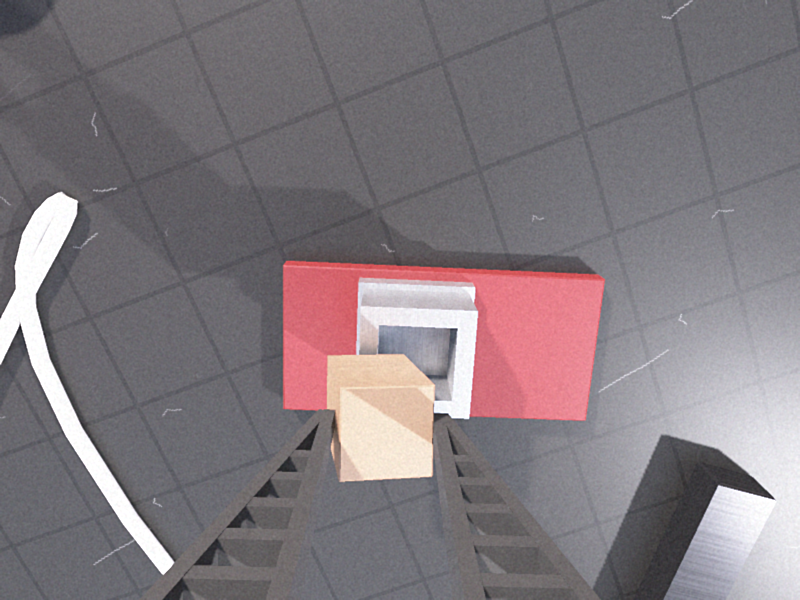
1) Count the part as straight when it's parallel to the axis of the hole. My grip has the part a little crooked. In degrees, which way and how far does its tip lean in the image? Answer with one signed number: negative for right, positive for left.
10.3°
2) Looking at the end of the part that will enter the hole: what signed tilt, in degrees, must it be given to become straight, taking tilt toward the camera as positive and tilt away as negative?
9.1°
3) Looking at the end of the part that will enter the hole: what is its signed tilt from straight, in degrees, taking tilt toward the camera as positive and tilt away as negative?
-9.1°
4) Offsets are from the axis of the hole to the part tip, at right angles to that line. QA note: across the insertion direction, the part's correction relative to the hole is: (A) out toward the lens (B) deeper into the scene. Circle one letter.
A
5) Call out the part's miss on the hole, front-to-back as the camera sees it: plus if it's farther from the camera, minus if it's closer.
+8 mm
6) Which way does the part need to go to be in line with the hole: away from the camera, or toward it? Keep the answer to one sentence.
It needs to go toward the camera.
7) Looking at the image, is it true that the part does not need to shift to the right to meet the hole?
No
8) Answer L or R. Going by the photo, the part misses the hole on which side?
L
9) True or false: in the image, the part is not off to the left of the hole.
False
